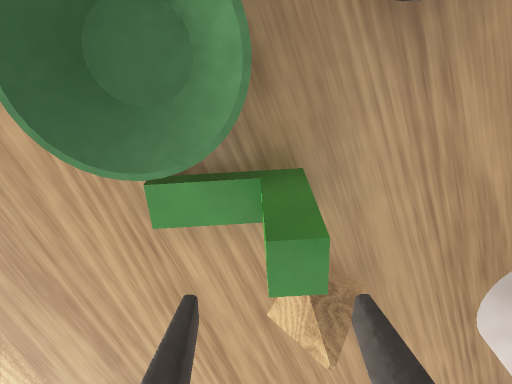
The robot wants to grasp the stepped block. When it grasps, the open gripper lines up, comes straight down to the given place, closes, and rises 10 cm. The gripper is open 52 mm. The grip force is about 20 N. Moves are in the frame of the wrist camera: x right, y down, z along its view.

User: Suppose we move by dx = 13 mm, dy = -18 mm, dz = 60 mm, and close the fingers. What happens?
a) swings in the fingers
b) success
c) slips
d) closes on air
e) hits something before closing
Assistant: b

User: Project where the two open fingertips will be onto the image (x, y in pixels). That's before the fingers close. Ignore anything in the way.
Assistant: (243, 233) and (345, 233)

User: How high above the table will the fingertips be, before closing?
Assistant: 29 mm
